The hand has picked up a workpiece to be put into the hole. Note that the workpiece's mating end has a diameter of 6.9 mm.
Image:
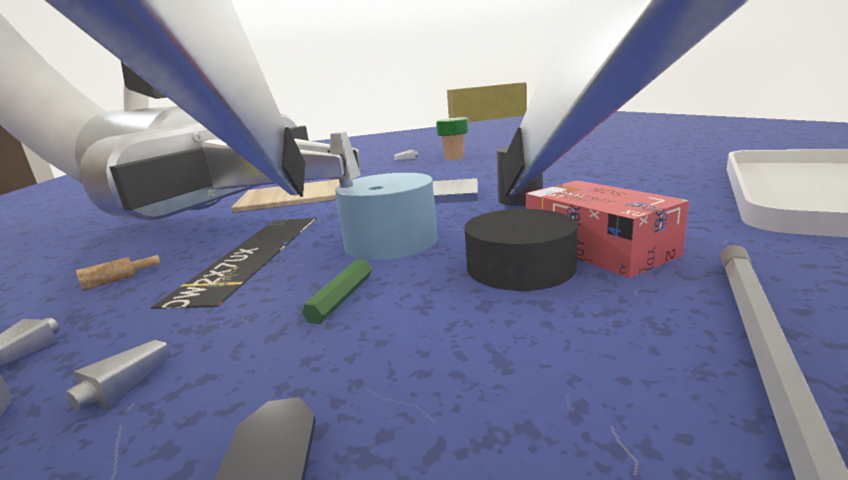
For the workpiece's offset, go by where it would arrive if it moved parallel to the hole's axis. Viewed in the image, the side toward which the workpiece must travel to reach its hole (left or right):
Right
